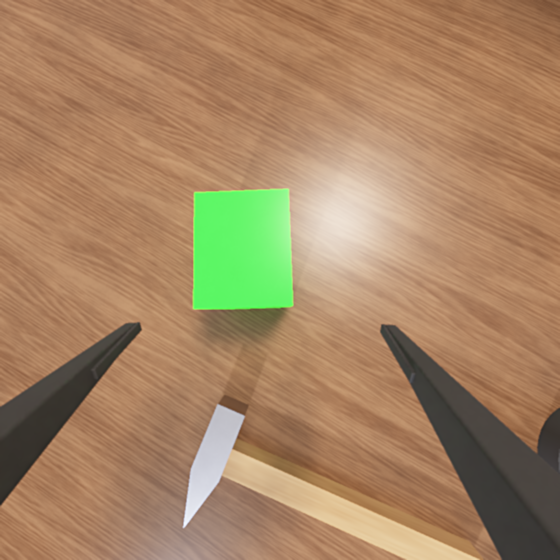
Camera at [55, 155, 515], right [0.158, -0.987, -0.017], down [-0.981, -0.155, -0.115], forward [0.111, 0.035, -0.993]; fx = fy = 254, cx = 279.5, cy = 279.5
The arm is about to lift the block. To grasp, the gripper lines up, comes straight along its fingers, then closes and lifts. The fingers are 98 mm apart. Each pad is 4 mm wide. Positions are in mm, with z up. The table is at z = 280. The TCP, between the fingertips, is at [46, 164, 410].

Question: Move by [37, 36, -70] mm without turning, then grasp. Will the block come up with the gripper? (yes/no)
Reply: yes

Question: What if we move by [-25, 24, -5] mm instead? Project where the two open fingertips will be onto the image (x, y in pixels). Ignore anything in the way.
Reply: [80, 374] and [312, 377]

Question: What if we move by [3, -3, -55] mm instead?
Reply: [196, 315] and [352, 316]

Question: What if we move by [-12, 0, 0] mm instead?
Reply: [133, 355] and [375, 357]

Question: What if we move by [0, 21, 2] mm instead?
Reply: [89, 317] and [329, 319]

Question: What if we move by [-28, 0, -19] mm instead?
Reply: [151, 380] and [358, 383]

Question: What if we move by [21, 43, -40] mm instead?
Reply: [116, 273] and [284, 274]

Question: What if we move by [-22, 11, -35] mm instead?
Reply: [149, 358] and [330, 360]
